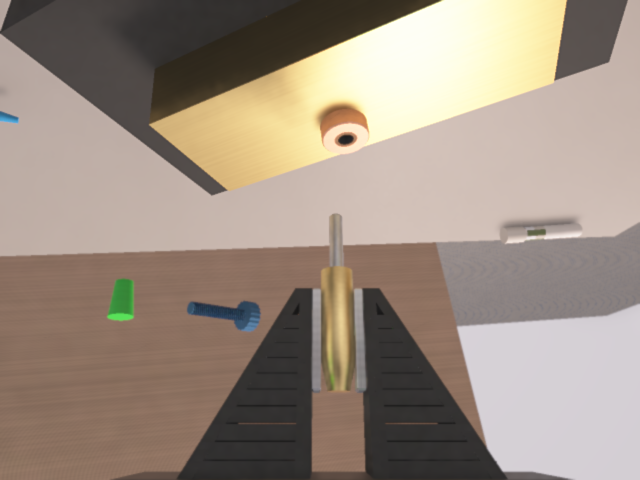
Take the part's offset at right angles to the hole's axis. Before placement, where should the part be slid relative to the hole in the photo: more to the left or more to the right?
It should be slid more to the right.

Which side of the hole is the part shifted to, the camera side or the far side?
The far side, 10.2 mm.

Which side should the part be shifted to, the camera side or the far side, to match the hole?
The camera side, 10.2 mm.

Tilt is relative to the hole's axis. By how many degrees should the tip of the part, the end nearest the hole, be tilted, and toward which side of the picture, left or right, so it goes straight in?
6° to the left
